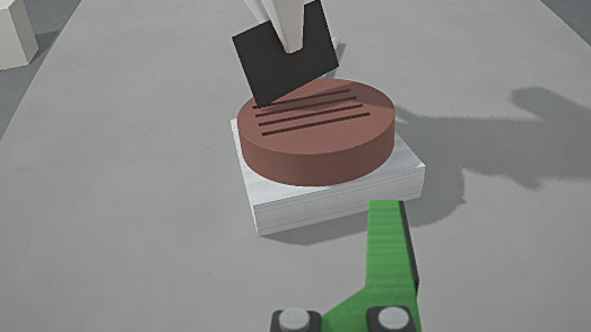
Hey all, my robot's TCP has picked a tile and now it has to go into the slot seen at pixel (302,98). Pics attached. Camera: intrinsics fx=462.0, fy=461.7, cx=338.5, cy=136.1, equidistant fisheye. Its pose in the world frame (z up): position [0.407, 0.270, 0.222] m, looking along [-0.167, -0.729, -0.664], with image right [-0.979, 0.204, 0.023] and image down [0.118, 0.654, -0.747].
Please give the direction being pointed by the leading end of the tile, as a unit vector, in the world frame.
[-0.23, 0.25, -0.94]
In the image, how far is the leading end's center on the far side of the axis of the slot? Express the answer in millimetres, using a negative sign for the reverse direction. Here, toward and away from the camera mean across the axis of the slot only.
5
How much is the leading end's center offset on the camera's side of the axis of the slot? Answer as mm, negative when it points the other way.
-5
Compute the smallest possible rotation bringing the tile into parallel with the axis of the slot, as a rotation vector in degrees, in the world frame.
[-4, -12, -2]
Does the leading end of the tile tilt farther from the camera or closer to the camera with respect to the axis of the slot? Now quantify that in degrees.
2° closer
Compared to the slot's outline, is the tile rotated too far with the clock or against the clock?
against
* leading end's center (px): (300, 86)
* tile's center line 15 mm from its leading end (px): (293, 66)
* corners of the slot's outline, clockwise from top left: (251, 106), (349, 88), (351, 91), (252, 109)
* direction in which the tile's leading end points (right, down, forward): [0.26, 0.84, 0.48]
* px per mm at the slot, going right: 1.5
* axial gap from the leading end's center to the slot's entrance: 7 mm
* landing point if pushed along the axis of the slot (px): (300, 95)
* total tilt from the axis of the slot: 13°
